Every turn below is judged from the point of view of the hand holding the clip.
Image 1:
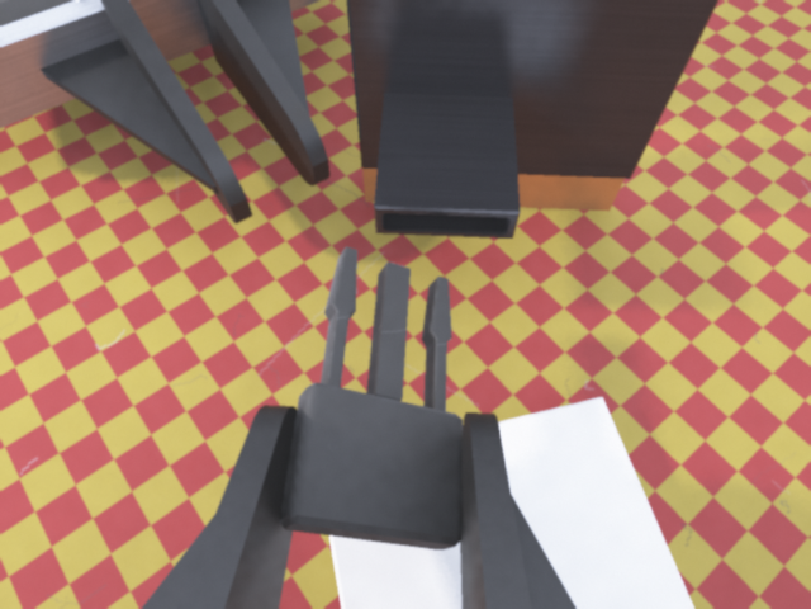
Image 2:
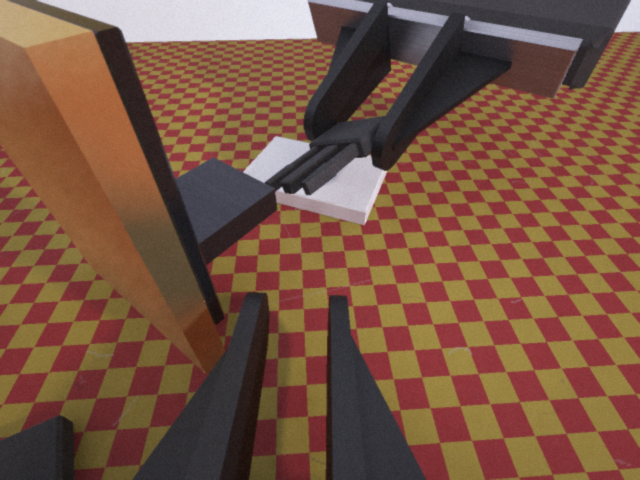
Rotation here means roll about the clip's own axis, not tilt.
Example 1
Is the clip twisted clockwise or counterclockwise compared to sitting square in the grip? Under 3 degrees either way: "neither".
clockwise
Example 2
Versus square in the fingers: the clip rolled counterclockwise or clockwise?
clockwise
